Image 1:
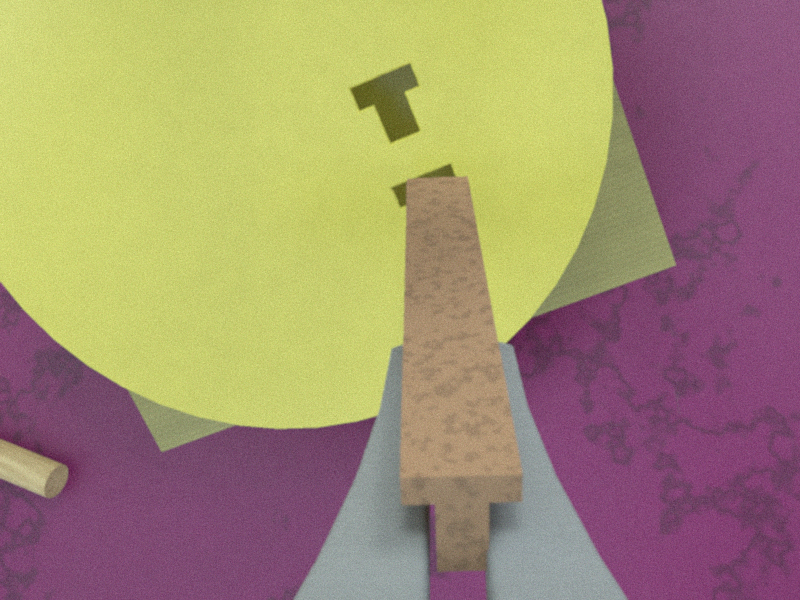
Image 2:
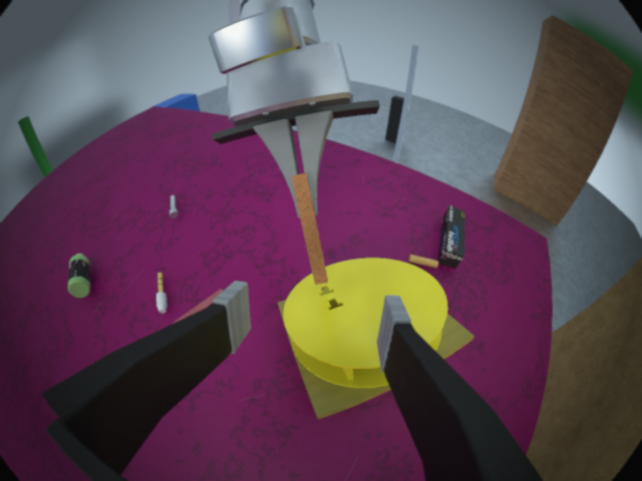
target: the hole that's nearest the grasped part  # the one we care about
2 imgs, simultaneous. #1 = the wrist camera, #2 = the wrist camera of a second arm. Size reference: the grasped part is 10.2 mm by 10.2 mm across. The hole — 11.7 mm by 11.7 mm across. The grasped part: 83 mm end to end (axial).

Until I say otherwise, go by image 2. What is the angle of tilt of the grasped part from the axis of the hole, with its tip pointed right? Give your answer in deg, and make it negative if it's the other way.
2
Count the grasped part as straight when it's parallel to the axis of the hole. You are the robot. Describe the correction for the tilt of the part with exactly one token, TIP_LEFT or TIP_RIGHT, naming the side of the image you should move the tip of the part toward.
TIP_LEFT
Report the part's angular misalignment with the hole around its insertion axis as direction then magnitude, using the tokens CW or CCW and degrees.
CW 20
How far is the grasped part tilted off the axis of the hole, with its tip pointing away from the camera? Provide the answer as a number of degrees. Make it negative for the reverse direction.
-7
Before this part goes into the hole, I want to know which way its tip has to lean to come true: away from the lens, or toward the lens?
Away from the lens
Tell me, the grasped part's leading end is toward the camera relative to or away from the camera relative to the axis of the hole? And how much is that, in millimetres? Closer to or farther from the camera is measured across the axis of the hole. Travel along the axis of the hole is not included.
toward, 2 mm
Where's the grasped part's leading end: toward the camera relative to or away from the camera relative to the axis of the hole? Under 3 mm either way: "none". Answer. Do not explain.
none
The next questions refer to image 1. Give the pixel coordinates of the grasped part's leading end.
[438, 206]
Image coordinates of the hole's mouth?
[432, 205]
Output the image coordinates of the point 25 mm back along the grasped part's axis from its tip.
[442, 263]
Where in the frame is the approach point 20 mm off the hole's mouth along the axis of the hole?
[428, 231]
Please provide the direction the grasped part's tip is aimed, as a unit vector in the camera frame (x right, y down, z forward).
[0.01, -0.43, 0.90]
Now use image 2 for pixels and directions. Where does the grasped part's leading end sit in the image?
[321, 280]
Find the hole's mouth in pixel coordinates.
[325, 289]
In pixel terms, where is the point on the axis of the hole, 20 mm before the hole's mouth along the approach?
[321, 269]
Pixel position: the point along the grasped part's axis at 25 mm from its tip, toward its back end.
[315, 251]
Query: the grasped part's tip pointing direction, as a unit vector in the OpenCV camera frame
[0.19, 0.94, 0.27]
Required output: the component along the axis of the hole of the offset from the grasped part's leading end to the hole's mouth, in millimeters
11 mm
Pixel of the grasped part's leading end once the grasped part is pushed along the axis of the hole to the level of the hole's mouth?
[323, 291]
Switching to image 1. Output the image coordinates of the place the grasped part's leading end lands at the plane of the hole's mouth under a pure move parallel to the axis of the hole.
[439, 193]
